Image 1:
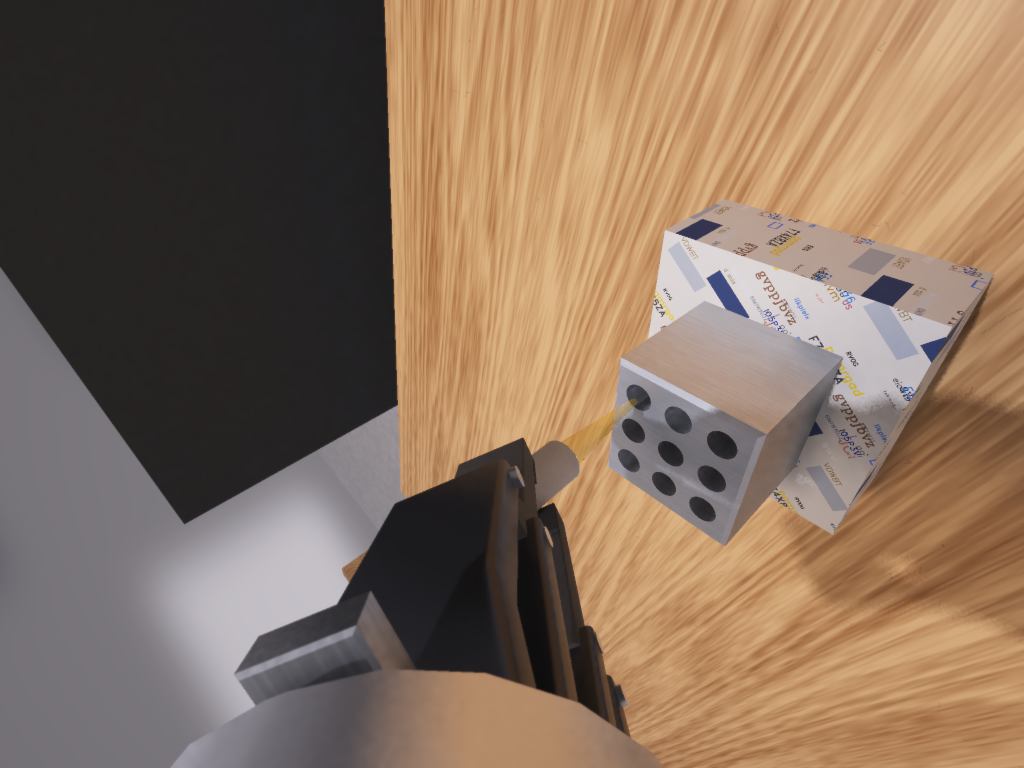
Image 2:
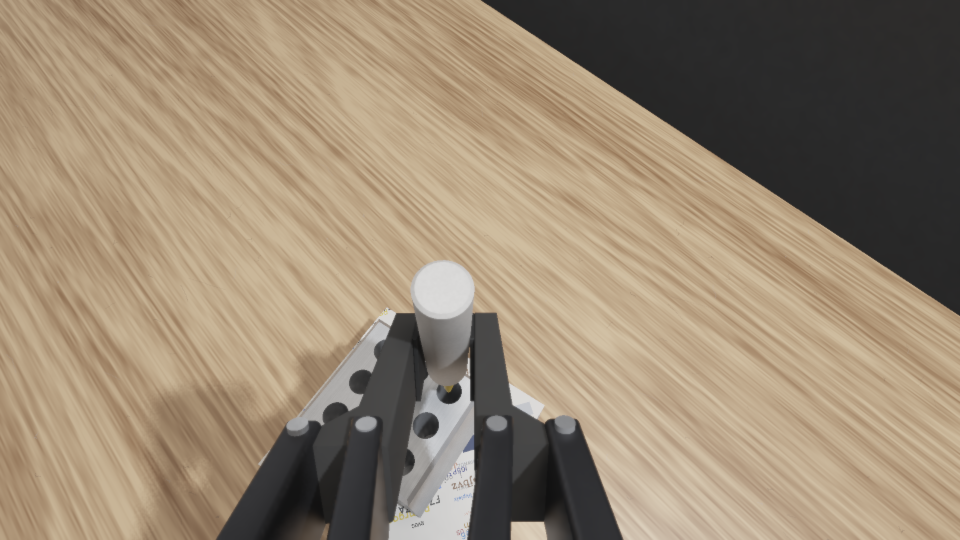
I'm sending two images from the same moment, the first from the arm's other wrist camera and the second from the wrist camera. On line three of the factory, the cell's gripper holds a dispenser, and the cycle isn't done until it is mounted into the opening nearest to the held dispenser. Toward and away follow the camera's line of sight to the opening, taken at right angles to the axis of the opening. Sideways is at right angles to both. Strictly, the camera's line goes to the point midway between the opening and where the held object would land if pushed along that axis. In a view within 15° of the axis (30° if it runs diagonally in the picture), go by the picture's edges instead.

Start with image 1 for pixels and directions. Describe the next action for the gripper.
Tilt the dispenser's back end 6° away from the viewer, pivoting on its tip. Then push it straight in.
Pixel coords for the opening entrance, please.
[638, 397]
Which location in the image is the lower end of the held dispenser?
[635, 400]
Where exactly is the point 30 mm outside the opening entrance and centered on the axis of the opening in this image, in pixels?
[589, 435]
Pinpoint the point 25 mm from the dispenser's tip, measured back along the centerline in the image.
[598, 430]
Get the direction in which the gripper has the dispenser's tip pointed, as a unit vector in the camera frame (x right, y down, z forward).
[0.68, -0.42, 0.60]
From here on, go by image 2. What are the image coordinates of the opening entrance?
[449, 391]
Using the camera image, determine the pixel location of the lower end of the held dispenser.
[448, 389]
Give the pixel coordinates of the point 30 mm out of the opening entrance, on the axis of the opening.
[446, 370]
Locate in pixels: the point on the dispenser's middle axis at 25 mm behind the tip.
[447, 378]
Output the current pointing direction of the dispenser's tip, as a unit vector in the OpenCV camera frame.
[-0.04, 0.41, 0.91]
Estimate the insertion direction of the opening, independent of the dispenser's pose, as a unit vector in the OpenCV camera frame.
[-0.02, 0.50, 0.86]
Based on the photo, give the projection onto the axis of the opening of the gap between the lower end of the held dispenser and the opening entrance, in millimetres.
2.2 mm
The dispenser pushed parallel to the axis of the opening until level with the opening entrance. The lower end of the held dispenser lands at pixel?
[448, 391]
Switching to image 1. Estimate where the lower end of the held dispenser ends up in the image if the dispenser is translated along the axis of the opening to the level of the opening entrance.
[638, 398]
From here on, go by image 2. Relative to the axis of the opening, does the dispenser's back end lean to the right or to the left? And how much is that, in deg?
right, 1°
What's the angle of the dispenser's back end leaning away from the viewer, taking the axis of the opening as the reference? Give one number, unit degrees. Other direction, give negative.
-6
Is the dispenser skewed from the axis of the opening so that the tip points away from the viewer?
yes
